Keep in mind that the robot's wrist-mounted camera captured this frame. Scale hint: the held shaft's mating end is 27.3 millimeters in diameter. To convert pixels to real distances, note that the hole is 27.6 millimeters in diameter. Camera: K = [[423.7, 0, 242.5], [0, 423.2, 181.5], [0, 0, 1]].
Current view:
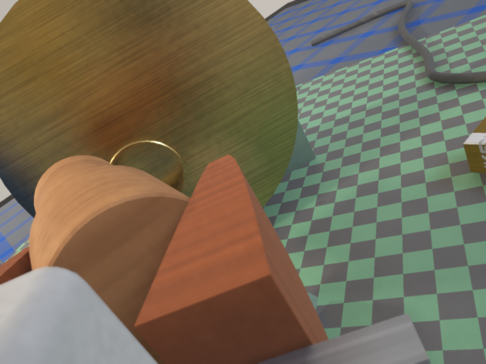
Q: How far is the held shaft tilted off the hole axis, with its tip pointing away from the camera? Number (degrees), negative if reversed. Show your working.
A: Tip at [83, 199]
50 mm back along its center line: [122, 253]
If it were straight, that would be at [41, 304]
The difference has a component of 52.5 px closer to the camera
At about 4.11 px/mm, that's 52.5 / 4.11 = 12.8 mm
Its back end leans asin(12.8 / 50) = 15° that way, so its tip points farther from the camera
So: +15
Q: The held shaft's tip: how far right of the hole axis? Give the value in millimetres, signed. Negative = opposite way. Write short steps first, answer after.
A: Tip at [83, 199], hole at [148, 178]
Gap along the axis ≈ 29.5 mm
Pushed straight in, it lands at [96, 165]
Its miss has a component of 53.0 px left
Scale that way ≈ 2.75 px/mm
Offset = 53.0 / 2.75 = 19.3 mm
So: -19.3
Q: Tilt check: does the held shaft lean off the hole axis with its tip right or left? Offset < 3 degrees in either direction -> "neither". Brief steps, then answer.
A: Tip at [83, 199]
50 mm back along its center line: [122, 253]
If it were straight, that would be at [41, 304]
The difference has a component of 68.2 px right
At about 5.15 px/mm, that's 68.2 / 5.15 = 13.2 mm
Its back end leans asin(13.2 / 50) = 15° that way, so its tip points left
So: Left
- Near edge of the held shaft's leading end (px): [89, 155]
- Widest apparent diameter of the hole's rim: 74 px
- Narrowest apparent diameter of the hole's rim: 66 px
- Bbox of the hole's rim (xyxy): [110, 144, 183, 210]
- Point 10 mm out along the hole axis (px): [147, 189]
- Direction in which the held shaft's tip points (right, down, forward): [-0.48, -0.19, 0.85]
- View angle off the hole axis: 22 degrees
